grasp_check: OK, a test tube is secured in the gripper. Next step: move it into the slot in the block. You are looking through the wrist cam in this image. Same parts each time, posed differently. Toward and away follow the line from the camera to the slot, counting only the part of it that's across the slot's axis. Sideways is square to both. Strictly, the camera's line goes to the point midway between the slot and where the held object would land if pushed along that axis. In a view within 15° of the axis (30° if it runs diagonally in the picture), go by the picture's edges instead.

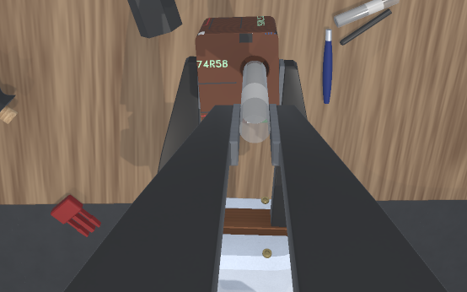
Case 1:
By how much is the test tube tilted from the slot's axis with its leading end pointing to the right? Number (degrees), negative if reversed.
0
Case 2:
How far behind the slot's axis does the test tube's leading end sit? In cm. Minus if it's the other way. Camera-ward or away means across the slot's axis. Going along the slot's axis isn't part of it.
0.0
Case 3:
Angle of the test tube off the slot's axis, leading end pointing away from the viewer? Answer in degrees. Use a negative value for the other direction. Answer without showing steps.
0
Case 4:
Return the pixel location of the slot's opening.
(254, 69)
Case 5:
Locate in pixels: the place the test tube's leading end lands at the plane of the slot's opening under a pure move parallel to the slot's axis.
(254, 69)

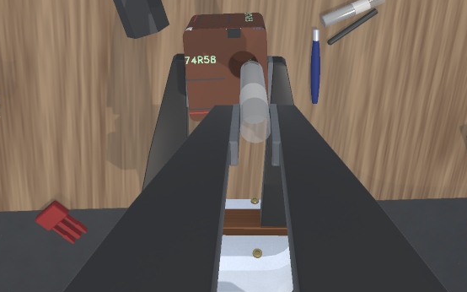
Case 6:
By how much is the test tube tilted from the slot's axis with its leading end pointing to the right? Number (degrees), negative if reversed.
0
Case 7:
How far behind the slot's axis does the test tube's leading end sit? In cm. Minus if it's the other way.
0.2
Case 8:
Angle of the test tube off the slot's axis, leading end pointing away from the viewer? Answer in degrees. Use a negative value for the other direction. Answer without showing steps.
-1
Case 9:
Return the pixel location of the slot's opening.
(243, 65)
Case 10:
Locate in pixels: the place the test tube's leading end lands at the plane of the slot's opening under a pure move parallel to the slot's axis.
(251, 70)

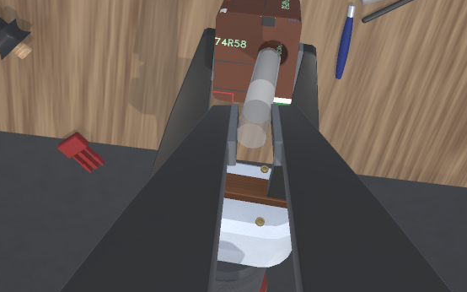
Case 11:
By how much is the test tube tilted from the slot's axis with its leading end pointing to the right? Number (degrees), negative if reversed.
3
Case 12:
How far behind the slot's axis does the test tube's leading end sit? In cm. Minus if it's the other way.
0.1
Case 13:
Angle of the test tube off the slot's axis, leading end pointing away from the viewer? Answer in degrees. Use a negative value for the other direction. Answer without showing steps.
-3
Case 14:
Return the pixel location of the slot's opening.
(272, 54)
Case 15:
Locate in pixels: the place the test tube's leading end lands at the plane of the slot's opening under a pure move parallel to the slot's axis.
(269, 56)

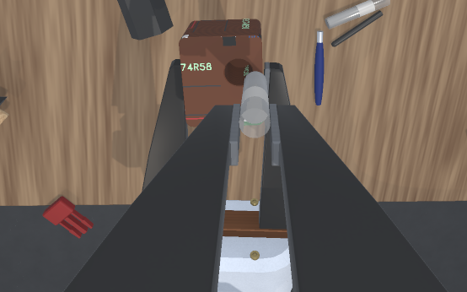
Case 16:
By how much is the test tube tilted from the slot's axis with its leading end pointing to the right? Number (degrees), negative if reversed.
1
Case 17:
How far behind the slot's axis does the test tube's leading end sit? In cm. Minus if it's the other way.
0.3
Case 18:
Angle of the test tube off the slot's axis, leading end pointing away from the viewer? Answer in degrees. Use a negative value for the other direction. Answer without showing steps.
8
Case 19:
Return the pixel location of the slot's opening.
(238, 72)
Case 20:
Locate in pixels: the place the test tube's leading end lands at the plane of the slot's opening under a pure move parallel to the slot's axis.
(255, 81)

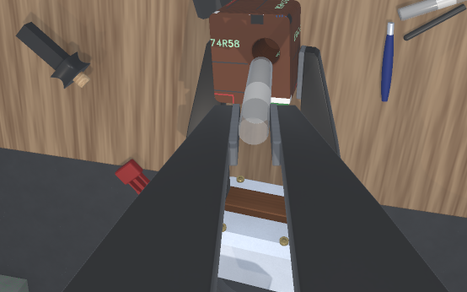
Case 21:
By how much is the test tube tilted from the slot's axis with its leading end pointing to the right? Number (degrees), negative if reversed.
-11
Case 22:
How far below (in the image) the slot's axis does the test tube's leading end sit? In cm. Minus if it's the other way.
0.5
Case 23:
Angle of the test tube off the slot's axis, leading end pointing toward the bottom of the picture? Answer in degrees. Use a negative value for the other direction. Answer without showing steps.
-2
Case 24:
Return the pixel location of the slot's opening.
(265, 52)
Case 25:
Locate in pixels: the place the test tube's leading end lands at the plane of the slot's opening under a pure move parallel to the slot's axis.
(262, 64)

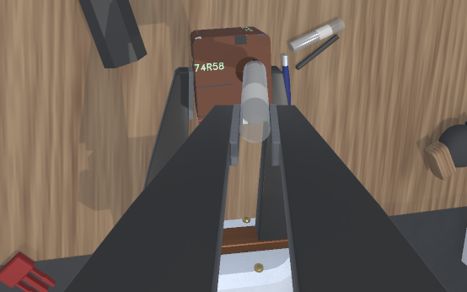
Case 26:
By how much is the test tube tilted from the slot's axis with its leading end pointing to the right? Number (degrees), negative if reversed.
11
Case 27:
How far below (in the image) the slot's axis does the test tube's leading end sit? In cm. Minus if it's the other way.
-0.2
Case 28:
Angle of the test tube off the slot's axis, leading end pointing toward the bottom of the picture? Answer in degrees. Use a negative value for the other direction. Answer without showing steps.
-8
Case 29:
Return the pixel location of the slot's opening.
(249, 70)
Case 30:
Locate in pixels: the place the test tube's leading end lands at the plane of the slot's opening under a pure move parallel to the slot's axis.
(249, 64)

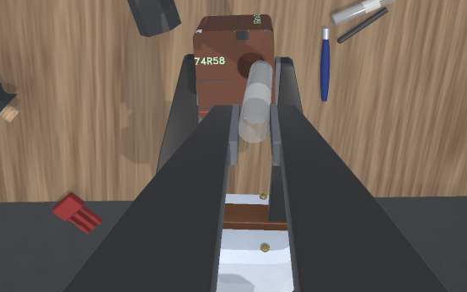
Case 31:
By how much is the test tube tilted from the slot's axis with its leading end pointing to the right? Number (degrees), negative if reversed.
4
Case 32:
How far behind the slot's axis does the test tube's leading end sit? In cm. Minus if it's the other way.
0.0
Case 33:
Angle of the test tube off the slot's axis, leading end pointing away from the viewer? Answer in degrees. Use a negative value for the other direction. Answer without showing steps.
0
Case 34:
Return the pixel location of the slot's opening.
(251, 66)
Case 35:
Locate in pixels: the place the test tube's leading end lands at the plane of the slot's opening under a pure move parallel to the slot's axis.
(261, 66)

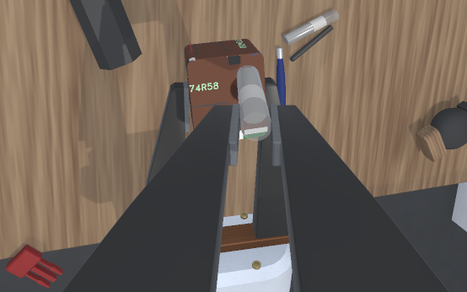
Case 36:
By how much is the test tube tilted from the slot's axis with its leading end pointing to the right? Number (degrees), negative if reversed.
7
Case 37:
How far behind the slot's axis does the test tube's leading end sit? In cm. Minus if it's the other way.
-0.9
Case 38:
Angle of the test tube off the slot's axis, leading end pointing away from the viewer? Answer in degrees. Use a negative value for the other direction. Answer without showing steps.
4
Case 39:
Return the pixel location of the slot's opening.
(243, 89)
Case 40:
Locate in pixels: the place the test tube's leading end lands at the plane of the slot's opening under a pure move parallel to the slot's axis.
(242, 67)
